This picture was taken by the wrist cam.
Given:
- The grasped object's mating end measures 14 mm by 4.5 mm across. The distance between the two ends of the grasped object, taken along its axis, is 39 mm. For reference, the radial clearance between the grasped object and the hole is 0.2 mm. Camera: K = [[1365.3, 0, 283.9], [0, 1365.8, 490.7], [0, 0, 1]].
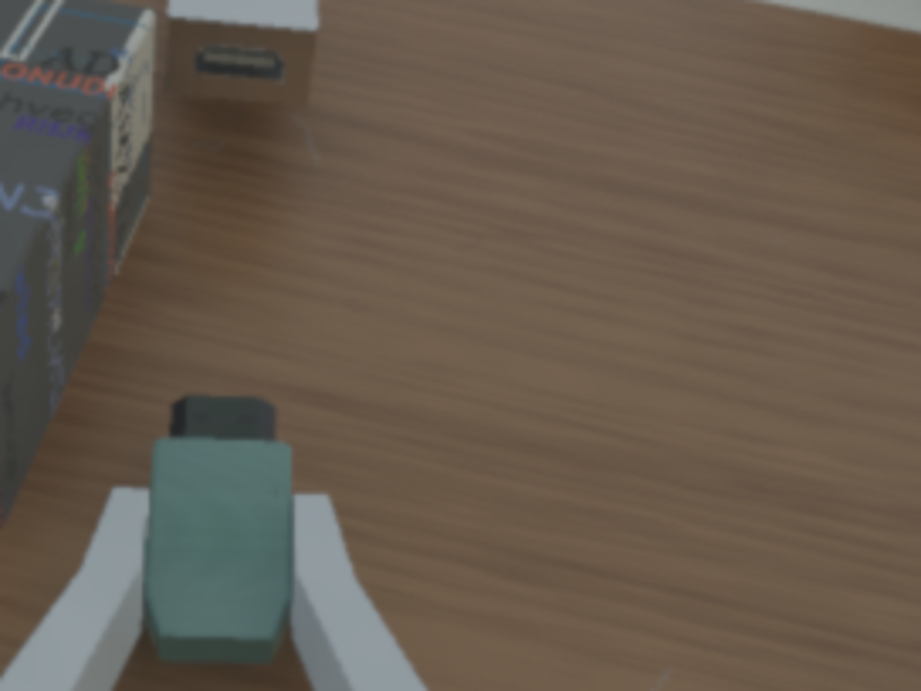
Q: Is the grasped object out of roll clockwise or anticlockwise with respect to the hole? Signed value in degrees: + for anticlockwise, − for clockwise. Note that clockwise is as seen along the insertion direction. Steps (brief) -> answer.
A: Across its tip, its midline runs from (171, 404) to (276, 408)
Matched to the hole, that would run from (171, 402) to (276, 409)
So it's rolled about 3° anticlockwise
=> 3

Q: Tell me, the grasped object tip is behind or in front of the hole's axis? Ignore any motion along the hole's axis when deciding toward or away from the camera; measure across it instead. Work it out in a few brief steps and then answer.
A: Tip at (224, 406), hole at (239, 62)
Gap along the axis ≈ 69.2 mm
Pushed straight in, it lands at (235, 130)
Its miss has a component of 68.3 px away from the viewer
Scale that way ≈ 5.44 px/mm
Offset = 68.3 / 5.44 = 12.6 mm
=> behind

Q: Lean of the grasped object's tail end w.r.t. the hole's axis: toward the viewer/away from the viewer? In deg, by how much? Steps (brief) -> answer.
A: If it were straight, the grasped object would be seen about 42° from end-on
It's seen about 47° from end-on
Its tail end leans 47 - 42 = 5° away from the viewer, so its tip points toward the viewer
=> 5 degrees away

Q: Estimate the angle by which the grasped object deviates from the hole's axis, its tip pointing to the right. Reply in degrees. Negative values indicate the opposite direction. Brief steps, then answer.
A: Tip at (224, 406)
30 mm back along its center line: (217, 588)
If it were straight, that would be at (216, 577)
The difference has a component of 1.6 px to the right
At about 8.4 px/mm, that's 1.6 / 8.4 = 0.2 mm
Its tail end leans asin(0.2 / 30) = 0° that way
=> 0

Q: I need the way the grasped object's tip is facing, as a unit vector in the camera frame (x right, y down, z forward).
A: [0.00, -0.77, 0.64]

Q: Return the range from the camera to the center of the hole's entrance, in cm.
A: 23.3 cm

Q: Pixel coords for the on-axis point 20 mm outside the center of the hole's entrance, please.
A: (236, 127)

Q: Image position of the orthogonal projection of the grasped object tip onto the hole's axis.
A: (228, 333)

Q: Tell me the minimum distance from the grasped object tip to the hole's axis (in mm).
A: 12.5
